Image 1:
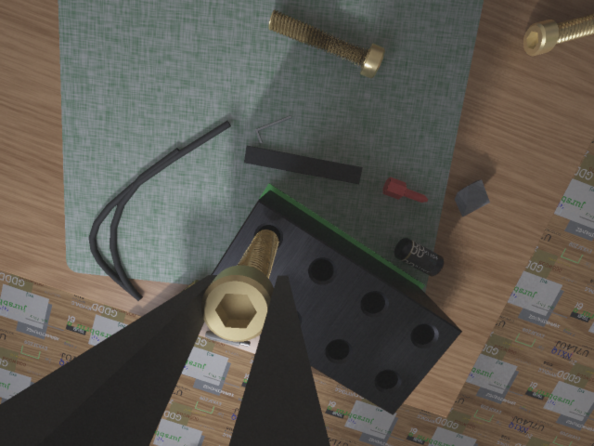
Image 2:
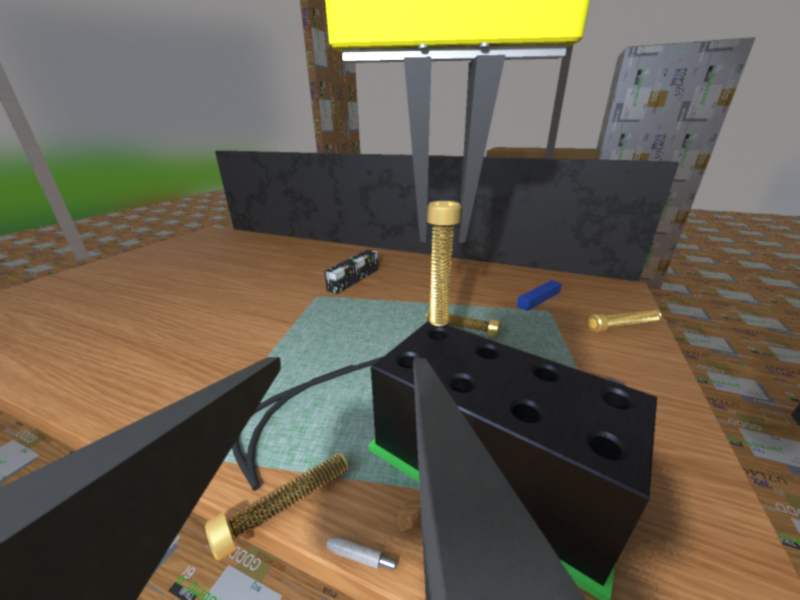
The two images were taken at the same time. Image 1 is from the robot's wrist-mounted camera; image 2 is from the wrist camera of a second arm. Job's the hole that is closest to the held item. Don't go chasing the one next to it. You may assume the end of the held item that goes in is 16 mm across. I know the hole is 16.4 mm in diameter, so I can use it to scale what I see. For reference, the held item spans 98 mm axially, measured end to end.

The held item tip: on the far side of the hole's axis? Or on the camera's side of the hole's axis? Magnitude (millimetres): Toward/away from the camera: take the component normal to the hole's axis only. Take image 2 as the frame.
far side, 0.1 mm
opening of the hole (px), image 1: [268, 237]
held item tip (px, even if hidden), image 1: [266, 241]
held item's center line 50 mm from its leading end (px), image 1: [255, 265]
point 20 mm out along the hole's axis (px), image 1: [265, 244]
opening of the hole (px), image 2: [438, 333]
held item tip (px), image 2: [438, 321]
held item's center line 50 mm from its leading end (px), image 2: [441, 266]
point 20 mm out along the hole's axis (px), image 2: [439, 313]
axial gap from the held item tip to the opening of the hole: 12.0 mm
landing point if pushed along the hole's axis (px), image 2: [438, 333]
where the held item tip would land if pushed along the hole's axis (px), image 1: [268, 236]
